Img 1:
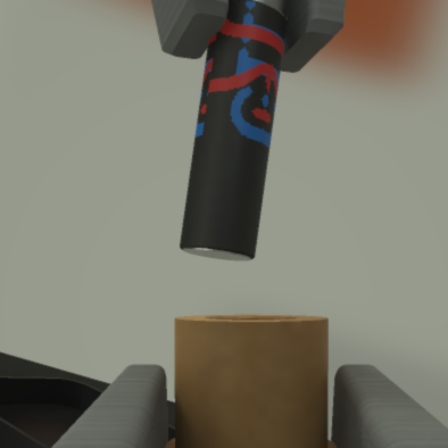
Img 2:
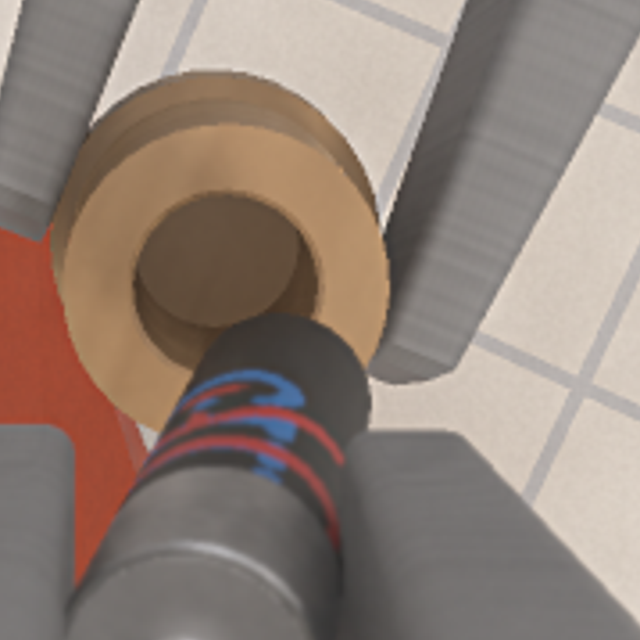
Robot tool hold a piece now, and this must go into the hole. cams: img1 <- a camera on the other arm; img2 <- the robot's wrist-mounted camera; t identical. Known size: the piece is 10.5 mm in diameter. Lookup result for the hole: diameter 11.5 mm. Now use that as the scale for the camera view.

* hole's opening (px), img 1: (251, 317)
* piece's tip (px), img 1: (216, 255)
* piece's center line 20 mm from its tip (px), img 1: (236, 112)
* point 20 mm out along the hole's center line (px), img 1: (251, 166)
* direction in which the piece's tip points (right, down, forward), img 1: [-0.14, 0.99, -0.03]
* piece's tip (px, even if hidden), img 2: (281, 400)
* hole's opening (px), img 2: (225, 288)
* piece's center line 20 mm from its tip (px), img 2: (248, 497)
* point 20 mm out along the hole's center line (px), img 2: (241, 358)
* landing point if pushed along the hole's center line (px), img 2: (271, 368)
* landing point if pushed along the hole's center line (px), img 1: (216, 316)

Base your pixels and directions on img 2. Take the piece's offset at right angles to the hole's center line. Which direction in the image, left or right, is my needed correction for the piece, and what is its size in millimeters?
Left, 2.9 mm

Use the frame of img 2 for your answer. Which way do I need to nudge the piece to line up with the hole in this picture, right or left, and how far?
Left, 2.9 mm

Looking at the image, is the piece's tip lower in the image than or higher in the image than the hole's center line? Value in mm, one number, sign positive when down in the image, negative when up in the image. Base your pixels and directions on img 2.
5.0

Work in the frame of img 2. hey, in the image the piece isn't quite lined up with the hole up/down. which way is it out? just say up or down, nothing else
down

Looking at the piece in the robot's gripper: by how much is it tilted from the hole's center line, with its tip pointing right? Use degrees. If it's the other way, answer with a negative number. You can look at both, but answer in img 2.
8.6

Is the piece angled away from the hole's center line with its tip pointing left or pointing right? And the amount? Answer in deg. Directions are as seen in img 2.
8.6° right

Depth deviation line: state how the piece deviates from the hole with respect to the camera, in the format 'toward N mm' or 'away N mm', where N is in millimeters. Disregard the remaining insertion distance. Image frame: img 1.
away 3.5 mm
